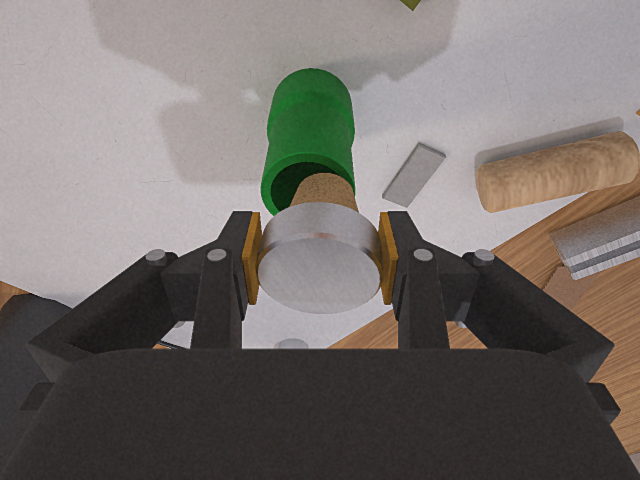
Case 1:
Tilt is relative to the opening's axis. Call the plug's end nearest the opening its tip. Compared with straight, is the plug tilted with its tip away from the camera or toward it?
It's tilted with its tip toward the camera.

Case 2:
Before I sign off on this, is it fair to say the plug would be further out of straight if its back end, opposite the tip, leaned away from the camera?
Yes

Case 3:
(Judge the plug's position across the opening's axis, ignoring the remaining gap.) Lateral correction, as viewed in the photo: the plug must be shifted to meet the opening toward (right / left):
Left

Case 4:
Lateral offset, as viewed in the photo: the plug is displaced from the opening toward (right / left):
Right

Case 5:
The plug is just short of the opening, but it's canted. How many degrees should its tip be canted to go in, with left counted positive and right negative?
+3°

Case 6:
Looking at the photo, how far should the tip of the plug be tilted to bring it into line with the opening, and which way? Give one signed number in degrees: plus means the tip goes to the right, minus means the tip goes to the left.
-3°

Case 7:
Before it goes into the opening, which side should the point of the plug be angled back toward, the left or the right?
It should be angled back toward the left.
